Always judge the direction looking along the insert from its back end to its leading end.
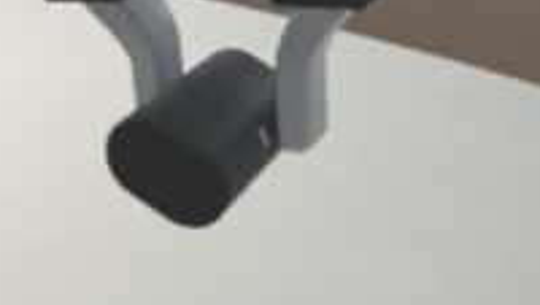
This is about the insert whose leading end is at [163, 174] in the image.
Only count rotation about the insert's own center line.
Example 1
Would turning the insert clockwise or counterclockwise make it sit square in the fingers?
clockwise

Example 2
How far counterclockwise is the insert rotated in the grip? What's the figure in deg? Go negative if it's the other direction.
31

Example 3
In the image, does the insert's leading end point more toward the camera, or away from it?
toward
